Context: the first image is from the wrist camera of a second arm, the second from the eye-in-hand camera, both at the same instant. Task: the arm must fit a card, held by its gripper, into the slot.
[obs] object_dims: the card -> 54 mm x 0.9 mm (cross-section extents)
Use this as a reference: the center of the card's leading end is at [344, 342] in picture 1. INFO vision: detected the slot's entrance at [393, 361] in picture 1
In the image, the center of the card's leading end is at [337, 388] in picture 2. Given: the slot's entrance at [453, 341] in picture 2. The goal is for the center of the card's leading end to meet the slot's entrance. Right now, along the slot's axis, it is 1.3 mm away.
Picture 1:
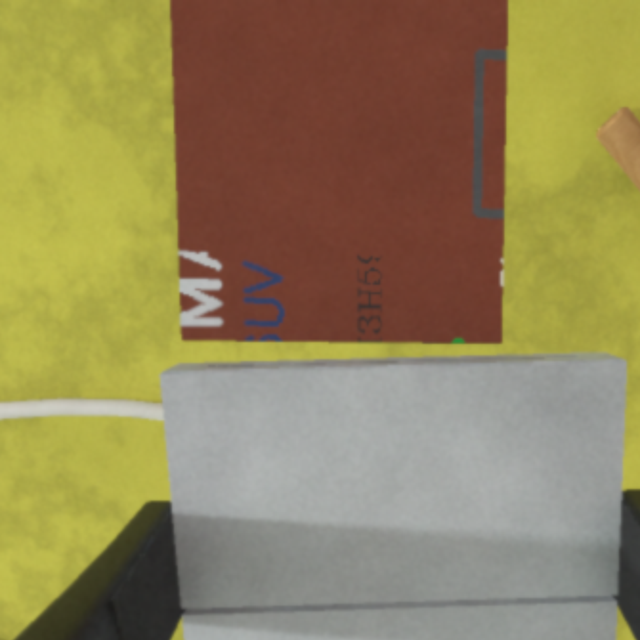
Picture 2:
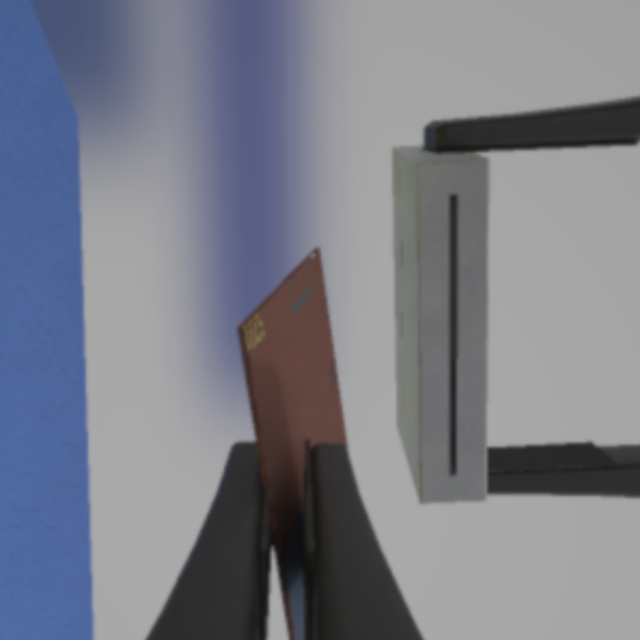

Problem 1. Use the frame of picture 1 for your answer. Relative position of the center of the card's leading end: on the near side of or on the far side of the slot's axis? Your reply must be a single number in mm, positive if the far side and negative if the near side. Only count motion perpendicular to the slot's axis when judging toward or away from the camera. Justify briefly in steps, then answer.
Picture 1: tip at [344, 342], slot at [393, 361]
Picture 2: tip at [337, 388], slot at [453, 341]
Let g be the gap along the axis, d the offset away from picture 1's camera, and s the offset to the right in picture 1
s ≈ -7.6 mm
In picture 1 it looks 3.3 mm out along the axis: 1.0 g + 0.09 d = 3.3
In picture 2 it looks -23.3 mm across the axis (right is positive): -0.87 d + 0.5 s = -23.3
Solving: g = 1.3 mm, d = 22.4 mm
=> 22.4
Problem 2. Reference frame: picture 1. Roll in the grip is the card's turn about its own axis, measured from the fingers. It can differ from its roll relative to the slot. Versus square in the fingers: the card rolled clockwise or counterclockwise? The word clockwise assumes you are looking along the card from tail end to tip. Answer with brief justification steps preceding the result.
Across its tip, its midline runs from [190, 340] to [493, 344]
Square in the fingers, that would run from [194, 342] to [496, 342]
So it's rolled about 10° counterclockwise
=> Counterclockwise
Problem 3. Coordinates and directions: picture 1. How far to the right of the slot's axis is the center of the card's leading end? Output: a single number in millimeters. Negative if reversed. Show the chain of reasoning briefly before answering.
Tip at [344, 342], slot at [393, 361]
Gap along the axis ≈ 1.3 mm
Pushed straight in, it lands at [345, 350]
Its miss has a component of 47.9 px left
Scale that way ≈ 6.31 px/mm
Offset = 47.9 / 6.31 = 7.6 mm
=> -7.6
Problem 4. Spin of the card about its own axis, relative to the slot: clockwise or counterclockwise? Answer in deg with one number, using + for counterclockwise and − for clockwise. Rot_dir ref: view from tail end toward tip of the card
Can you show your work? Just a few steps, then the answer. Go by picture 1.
Across its tip, its midline runs from [190, 340] to [493, 344]
Matched to the slot, that would run from [192, 341] to [496, 343]
So it's rolled about 6° counterclockwise
=> 6
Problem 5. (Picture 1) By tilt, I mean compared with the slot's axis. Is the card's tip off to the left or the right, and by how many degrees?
The left, 2°
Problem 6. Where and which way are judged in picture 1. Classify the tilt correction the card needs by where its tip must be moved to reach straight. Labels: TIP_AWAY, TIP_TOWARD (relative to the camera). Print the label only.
TIP_AWAY
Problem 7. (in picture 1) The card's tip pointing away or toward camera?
toward
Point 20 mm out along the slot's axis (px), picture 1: [389, 218]
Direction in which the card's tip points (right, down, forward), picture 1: [0.00, 0.99, 0.17]
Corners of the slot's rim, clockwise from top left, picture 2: [449, 199], [457, 199], [457, 471], [449, 472]
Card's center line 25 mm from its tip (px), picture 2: [324, 420]
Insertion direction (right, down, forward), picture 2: [0.02, -0.35, 0.94]
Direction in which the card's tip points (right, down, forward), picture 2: [0.15, -0.32, 0.94]
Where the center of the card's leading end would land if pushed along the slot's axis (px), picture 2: [337, 386]
